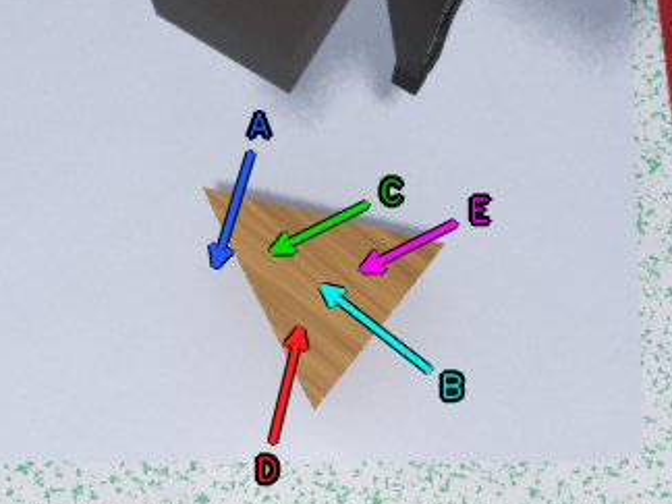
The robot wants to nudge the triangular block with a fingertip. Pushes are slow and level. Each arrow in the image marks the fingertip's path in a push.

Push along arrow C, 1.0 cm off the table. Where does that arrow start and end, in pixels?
From [365, 204] to [274, 250]

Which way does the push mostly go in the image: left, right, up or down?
left

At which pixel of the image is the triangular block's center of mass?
[319, 291]

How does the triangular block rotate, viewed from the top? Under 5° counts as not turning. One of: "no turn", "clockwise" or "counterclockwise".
counterclockwise
